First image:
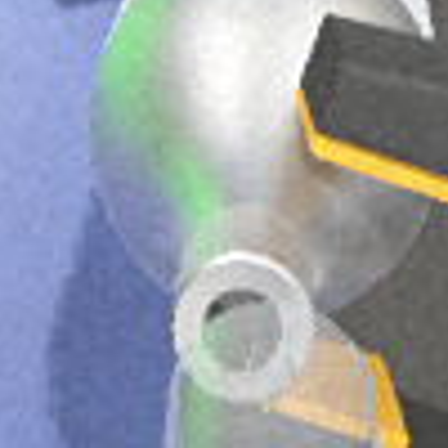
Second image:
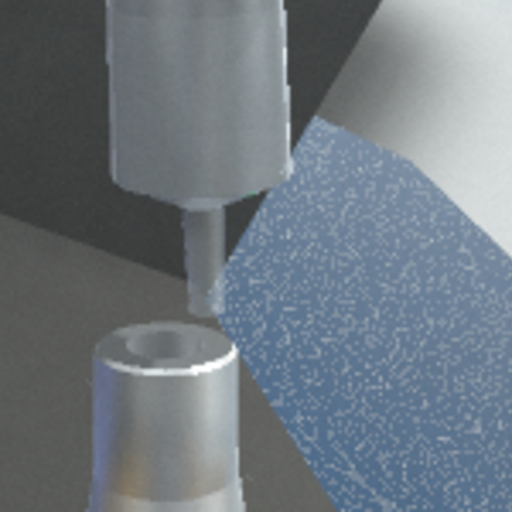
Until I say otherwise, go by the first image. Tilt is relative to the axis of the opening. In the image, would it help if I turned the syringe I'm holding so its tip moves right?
Yes
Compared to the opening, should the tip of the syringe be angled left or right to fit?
Right.
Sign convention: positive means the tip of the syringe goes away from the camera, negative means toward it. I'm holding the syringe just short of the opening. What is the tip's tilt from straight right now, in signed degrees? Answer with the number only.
-2.9
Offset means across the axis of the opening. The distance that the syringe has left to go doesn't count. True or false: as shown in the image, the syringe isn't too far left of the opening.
True
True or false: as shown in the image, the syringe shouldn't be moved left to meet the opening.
False
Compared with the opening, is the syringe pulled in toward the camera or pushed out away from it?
Pulled in
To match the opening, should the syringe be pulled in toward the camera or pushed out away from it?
Pushed out
